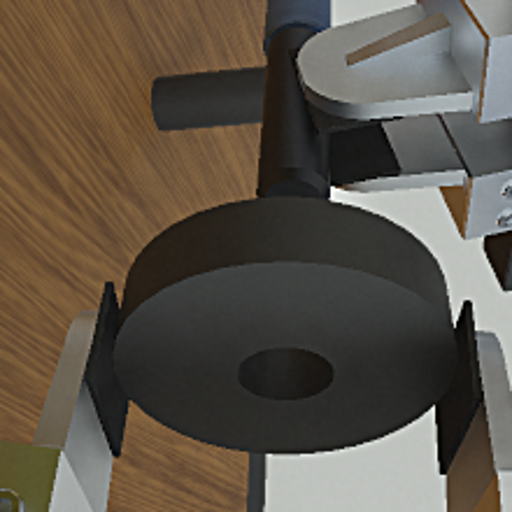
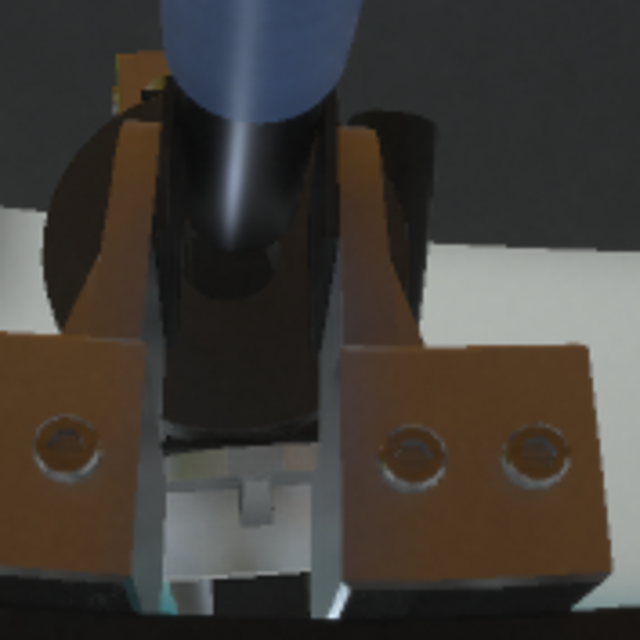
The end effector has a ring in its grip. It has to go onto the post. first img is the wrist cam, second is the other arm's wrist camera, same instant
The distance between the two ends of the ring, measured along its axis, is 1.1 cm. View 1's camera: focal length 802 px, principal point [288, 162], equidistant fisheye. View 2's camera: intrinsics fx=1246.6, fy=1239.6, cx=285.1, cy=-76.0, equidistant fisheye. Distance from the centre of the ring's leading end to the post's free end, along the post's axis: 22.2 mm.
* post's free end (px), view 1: [293, 200]
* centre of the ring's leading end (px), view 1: [285, 311]
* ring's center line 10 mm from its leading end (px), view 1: [285, 371]
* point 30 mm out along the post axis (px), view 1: [288, 362]
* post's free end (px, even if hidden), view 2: [240, 201]
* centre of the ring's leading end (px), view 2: [227, 250]
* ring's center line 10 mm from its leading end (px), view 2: [223, 272]
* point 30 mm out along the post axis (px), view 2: [234, 270]
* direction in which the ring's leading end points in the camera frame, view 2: [0.10, -0.52, -0.85]
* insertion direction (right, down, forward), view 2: [0.06, -0.50, -0.86]
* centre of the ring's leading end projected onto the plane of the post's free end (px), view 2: [231, 196]
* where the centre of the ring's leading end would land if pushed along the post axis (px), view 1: [289, 196]

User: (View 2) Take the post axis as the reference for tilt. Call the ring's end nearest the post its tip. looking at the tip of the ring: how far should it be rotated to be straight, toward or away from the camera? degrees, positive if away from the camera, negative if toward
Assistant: -2°

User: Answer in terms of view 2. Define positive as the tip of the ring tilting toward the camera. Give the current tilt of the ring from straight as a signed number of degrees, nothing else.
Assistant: -2

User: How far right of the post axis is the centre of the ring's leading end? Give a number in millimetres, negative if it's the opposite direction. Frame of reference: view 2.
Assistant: -1.0

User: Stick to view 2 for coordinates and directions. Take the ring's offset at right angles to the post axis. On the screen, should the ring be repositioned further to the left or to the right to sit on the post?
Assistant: It should be repositioned further to the right.

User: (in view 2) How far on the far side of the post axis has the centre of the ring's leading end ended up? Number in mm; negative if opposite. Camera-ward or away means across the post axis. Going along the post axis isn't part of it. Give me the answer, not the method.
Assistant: 0.5

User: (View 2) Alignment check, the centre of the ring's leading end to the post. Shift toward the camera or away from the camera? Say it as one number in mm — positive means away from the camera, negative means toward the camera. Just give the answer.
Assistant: -0.5
